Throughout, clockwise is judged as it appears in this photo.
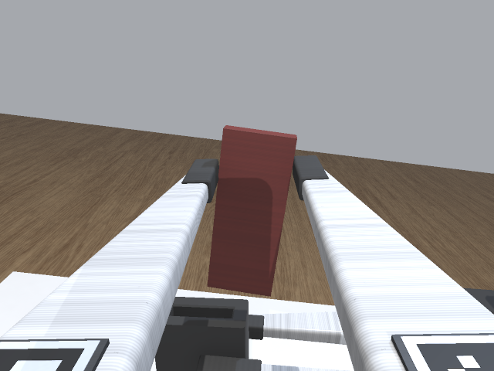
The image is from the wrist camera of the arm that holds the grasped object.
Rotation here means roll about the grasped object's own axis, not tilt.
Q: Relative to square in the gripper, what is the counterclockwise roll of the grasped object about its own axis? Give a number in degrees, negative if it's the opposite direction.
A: -3
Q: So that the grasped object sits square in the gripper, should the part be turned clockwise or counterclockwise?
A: Counterclockwise
